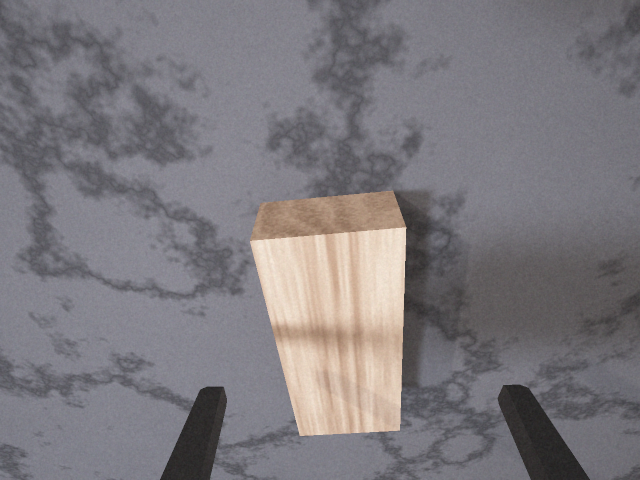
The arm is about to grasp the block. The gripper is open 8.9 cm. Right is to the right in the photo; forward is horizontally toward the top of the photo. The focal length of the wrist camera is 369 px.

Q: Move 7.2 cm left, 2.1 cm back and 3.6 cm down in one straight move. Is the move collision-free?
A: No
